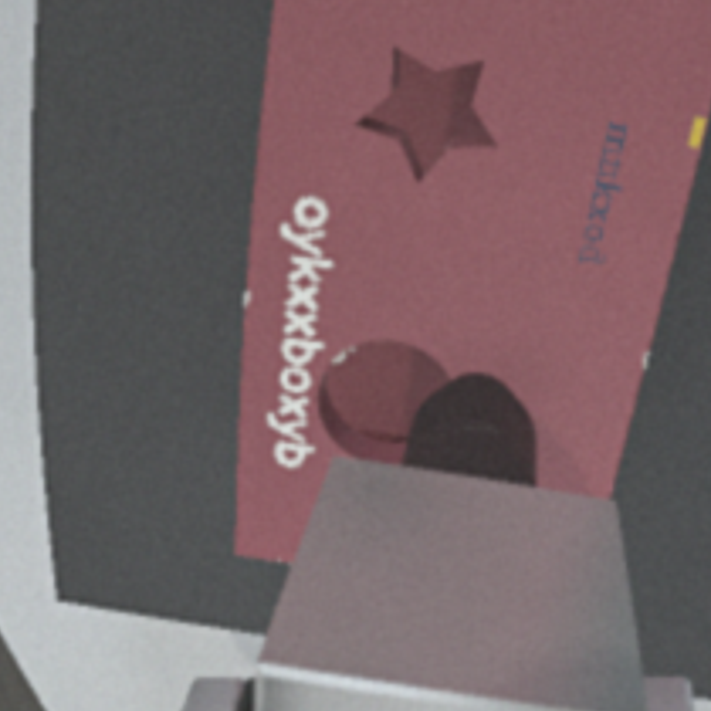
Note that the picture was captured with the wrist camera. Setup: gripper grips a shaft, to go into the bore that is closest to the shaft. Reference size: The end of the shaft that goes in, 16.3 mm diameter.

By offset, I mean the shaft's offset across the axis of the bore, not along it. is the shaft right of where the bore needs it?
yes
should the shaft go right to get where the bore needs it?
no
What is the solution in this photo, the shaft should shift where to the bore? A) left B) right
A
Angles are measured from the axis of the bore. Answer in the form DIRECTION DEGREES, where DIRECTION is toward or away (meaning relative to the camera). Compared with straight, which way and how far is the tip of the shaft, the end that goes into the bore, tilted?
away 3.4
